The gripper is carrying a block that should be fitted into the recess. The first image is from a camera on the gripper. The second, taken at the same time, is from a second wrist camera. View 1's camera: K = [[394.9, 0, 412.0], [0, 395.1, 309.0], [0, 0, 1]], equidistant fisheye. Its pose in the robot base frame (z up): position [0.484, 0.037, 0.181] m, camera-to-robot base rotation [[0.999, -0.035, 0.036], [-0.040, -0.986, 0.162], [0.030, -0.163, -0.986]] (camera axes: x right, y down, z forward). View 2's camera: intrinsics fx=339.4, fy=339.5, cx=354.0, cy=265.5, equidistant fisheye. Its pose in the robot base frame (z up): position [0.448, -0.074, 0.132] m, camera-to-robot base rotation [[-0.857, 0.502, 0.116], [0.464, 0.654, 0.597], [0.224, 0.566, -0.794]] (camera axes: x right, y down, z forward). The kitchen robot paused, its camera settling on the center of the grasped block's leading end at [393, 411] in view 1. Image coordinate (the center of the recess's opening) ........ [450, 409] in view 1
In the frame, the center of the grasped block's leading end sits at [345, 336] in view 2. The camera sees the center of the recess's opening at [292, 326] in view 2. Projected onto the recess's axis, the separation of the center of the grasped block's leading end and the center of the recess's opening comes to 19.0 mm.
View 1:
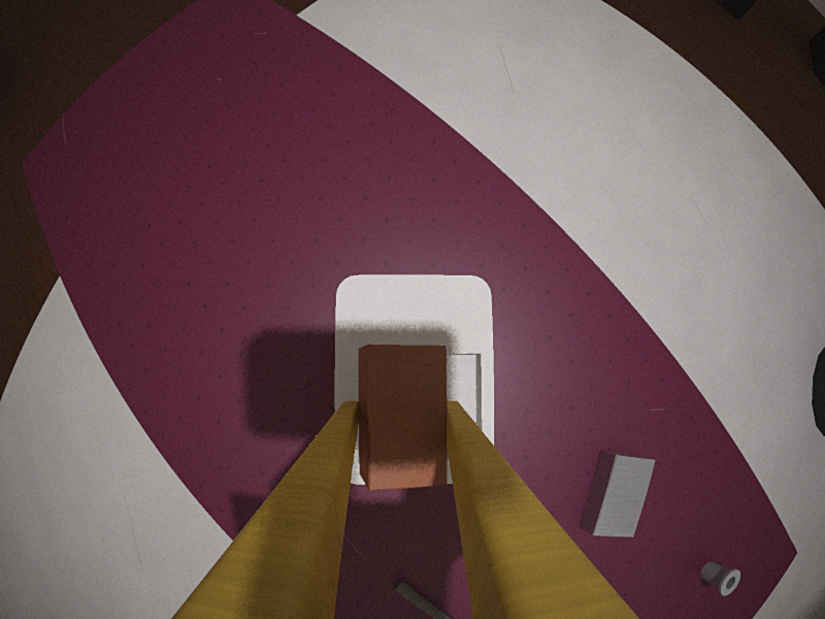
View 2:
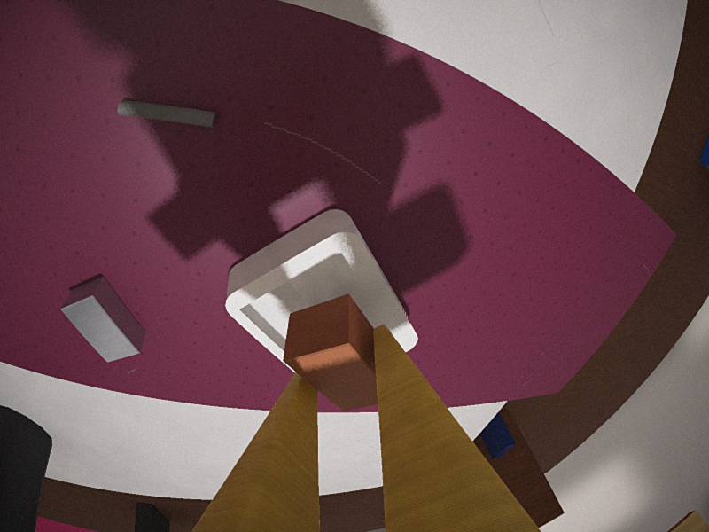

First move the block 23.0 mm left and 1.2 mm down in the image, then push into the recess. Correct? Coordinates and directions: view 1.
Not yet. That move goes the wrong way. Swing the block's back end 14° left, pivoting on its leading end. Move the block 23.0 mm right and 1.2 mm down in the image. Then slide it straight in.
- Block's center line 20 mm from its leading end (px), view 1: [407, 417]
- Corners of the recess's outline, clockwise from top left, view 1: [418, 354], [481, 353], [481, 462], [419, 465]
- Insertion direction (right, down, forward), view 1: [-0.03, 0.16, 0.99]
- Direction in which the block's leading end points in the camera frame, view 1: [-0.26, 0.16, 0.95]
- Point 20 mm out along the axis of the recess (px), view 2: [297, 360]
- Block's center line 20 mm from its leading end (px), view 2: [345, 379]
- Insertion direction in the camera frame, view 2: [-0.22, -0.57, 0.79]
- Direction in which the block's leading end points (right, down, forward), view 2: [-0.01, -0.66, 0.75]
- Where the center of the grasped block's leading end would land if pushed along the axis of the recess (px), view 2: [337, 305]
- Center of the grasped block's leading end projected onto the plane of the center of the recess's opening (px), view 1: [393, 407]
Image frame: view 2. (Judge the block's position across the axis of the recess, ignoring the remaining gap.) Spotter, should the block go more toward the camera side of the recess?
No
